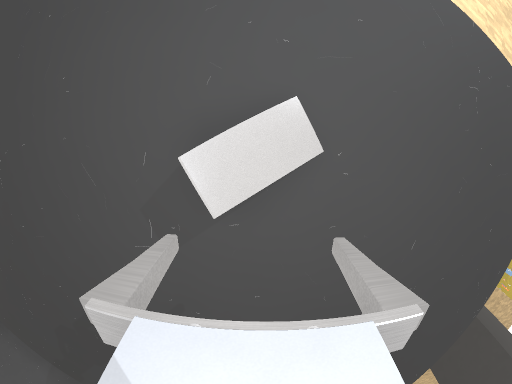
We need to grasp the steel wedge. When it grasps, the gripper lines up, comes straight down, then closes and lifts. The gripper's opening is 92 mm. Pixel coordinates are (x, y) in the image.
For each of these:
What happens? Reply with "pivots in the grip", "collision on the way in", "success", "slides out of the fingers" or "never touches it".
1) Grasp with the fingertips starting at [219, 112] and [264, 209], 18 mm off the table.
success
